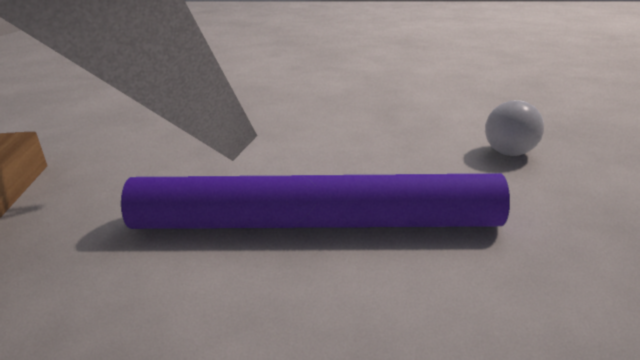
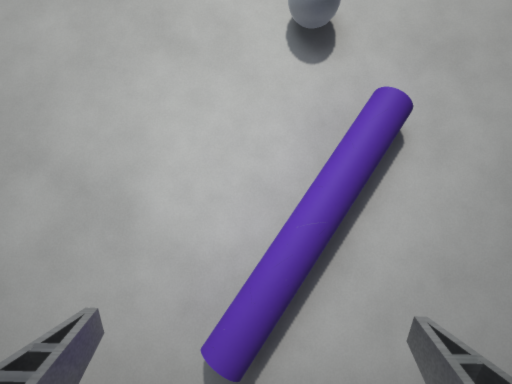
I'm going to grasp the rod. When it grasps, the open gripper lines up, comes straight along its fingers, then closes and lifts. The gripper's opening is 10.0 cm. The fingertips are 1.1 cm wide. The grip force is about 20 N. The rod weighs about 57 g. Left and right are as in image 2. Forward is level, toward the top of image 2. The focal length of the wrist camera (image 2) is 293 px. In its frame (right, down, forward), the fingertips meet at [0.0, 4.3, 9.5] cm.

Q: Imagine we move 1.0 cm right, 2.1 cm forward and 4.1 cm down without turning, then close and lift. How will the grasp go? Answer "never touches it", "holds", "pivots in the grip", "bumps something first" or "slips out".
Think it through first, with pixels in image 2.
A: Open fingertips: [172, 253] and [383, 259]
Their height above the table: 1.6 cm
Way in: clear.
The fingers overlap it by 1.2 cm from their tips.
They meet a corner or a slope.
That's too steep for friction to hold.
Answer: slips out

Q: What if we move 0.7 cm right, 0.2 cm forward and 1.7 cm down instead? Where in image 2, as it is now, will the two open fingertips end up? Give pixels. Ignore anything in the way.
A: [142, 304] and [403, 311]
